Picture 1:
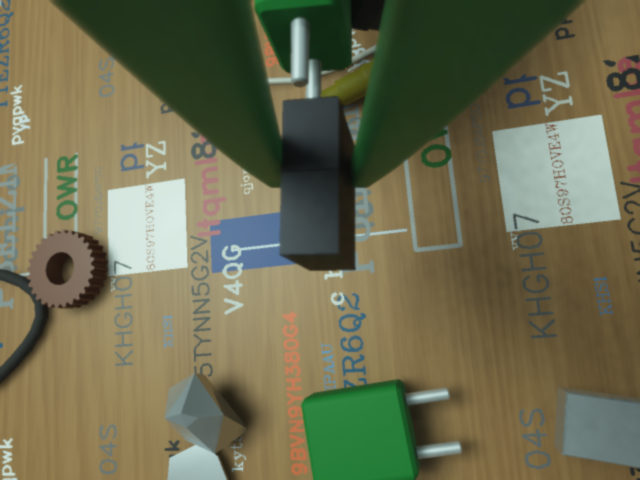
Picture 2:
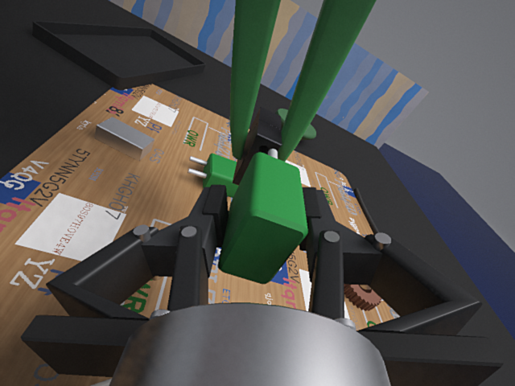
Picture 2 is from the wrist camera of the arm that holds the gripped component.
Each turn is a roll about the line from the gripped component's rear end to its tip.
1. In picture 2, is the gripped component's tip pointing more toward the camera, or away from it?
away
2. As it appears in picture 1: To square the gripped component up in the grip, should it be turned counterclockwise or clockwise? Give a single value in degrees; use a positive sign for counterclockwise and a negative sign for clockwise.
-24
